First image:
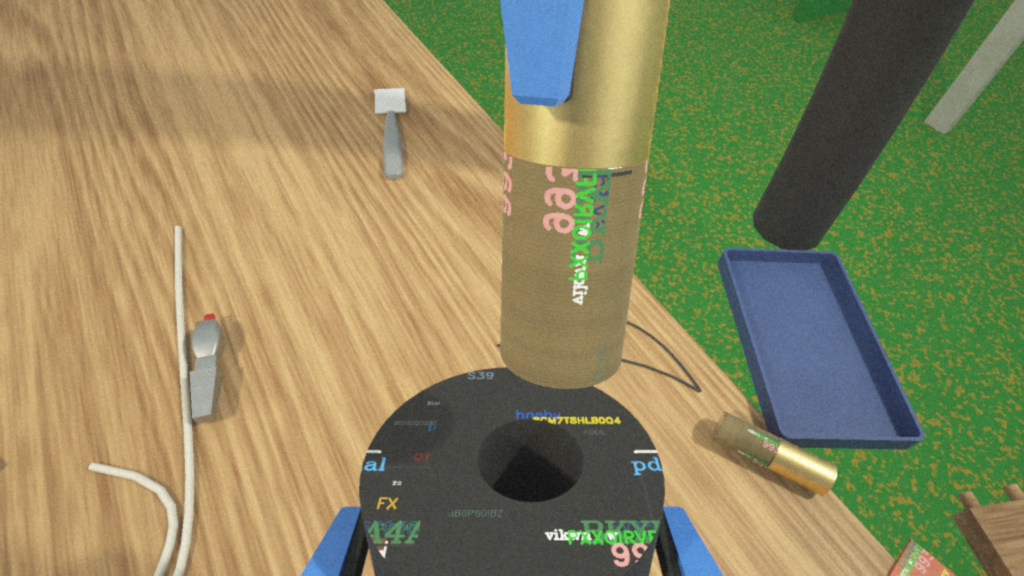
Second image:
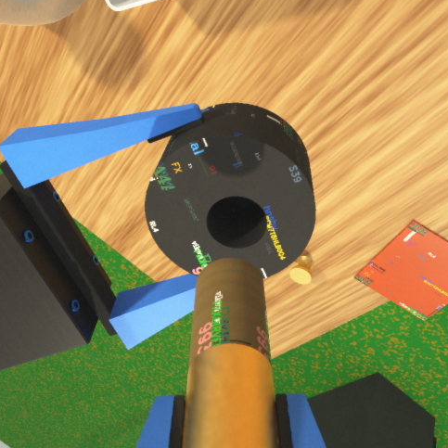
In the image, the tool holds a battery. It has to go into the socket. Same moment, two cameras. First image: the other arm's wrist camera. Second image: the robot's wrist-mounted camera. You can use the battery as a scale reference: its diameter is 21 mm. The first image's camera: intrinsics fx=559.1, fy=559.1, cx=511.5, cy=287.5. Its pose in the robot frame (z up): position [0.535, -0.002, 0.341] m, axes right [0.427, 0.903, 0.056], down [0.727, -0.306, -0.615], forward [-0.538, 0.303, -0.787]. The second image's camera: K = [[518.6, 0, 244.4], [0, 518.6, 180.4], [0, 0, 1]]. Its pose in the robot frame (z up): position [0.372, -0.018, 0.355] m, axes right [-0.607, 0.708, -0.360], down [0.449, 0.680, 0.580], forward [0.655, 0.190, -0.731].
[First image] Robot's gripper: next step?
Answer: Tilt the battery's tail end 4.5 degrees to the near side, pivoting on its tip. Shift the battery 5 mm left and 2 mm to the far side. Then push it straight in.
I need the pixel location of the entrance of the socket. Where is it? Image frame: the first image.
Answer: (530, 457)
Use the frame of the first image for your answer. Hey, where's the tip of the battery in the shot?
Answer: (560, 353)
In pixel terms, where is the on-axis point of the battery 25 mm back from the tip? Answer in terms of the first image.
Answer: (570, 217)
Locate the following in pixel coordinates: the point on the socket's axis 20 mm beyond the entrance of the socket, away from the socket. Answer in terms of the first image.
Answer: (532, 381)
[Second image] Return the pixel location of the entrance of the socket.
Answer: (236, 222)
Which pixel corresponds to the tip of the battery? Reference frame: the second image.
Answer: (229, 285)
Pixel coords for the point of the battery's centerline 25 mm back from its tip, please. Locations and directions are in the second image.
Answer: (230, 344)
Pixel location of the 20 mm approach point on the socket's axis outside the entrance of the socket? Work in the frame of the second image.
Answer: (232, 256)
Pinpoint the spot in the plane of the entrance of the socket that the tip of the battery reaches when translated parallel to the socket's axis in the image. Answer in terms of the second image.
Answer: (236, 235)
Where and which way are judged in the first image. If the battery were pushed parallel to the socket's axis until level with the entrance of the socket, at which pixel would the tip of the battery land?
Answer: (554, 465)
